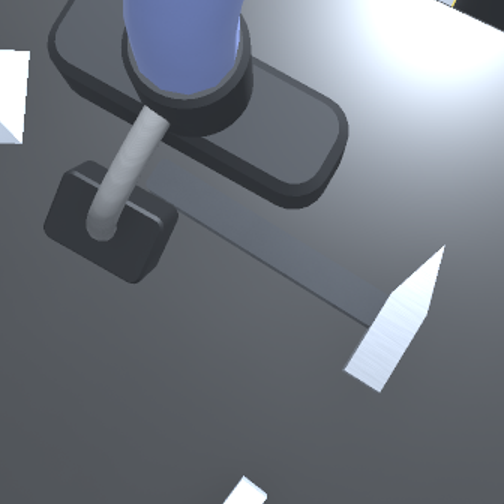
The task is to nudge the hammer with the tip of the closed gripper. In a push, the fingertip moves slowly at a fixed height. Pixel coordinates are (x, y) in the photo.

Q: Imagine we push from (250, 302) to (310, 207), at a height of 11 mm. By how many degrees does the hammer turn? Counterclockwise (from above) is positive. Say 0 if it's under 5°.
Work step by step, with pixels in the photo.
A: In the photo, it goes mostly up.
The center of mass is at (379, 318).
The push's line passes left of the center of mass.
Pushing up, left of the center of mass, turns it clockwise.
Answer: -33
